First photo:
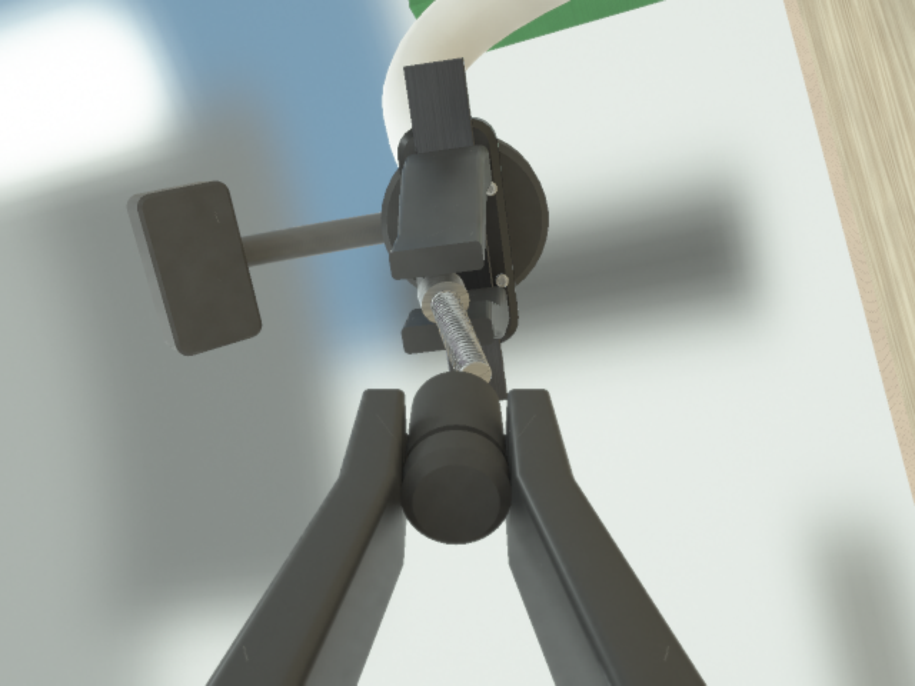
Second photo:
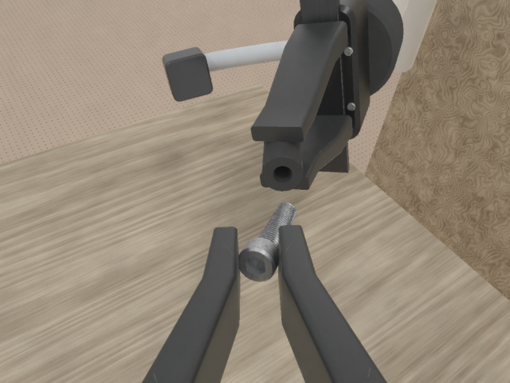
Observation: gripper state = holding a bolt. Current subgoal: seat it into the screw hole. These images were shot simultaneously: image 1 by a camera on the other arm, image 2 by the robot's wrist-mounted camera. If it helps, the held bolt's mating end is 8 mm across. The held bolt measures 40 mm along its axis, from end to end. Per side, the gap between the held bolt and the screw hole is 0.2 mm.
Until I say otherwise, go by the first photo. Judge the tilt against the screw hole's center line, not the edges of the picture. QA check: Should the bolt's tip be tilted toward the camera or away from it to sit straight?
The tip should be tilted 14° toward the camera.
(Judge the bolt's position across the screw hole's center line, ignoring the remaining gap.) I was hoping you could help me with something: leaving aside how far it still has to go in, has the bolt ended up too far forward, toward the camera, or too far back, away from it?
back
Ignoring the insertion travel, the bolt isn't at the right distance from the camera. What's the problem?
It's too far from the camera.
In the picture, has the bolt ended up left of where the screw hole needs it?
No
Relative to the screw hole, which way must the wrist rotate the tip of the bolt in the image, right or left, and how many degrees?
Left, 12 degrees
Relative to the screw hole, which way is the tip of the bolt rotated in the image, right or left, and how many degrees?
Right, 12 degrees
